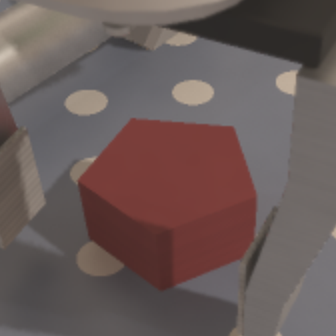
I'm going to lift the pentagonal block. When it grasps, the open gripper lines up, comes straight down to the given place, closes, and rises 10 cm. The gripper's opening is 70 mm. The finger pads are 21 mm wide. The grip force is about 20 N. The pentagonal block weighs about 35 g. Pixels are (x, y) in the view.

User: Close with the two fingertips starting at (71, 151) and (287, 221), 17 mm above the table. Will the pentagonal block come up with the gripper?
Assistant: Yes
